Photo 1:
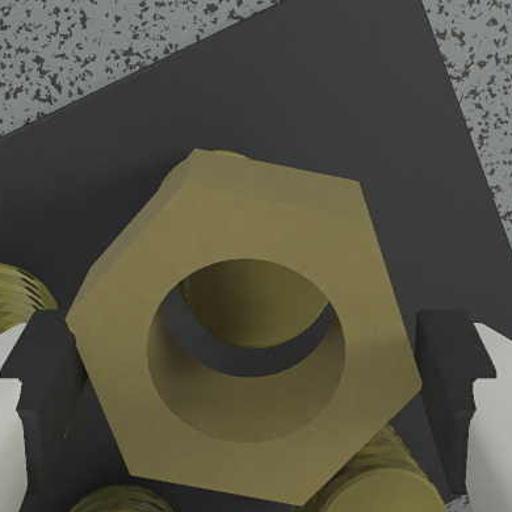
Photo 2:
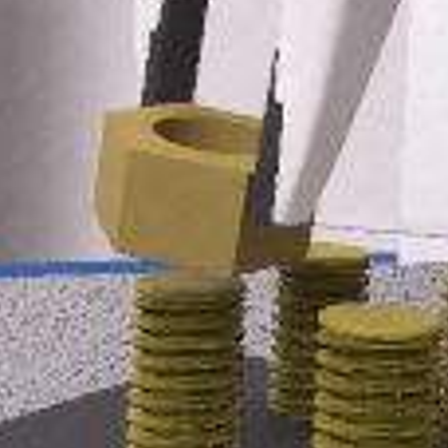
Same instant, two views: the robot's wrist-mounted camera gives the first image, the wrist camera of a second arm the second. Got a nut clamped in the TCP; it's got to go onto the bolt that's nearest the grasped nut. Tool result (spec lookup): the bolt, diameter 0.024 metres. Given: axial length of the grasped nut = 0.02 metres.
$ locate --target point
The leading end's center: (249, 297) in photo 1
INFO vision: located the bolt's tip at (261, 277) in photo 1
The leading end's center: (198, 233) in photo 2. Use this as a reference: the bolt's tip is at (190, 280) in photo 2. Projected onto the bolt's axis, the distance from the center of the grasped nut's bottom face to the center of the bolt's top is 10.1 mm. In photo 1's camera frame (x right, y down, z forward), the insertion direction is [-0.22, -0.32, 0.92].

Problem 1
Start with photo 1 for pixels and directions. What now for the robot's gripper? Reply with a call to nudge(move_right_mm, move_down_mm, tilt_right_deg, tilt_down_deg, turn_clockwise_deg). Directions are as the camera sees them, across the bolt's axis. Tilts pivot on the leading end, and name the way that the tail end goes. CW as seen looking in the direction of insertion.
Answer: nudge(4.0, 0.7, 13, 0, 0)
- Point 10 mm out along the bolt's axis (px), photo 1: (276, 300)
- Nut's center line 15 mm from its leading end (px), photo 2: (210, 161)
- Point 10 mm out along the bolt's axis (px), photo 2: (192, 230)
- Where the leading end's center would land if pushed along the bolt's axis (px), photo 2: (196, 284)
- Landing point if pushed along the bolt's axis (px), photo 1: (234, 275)
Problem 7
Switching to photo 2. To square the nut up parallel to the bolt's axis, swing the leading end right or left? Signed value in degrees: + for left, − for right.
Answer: -6
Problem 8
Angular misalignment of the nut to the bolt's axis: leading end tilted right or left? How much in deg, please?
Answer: 6° left
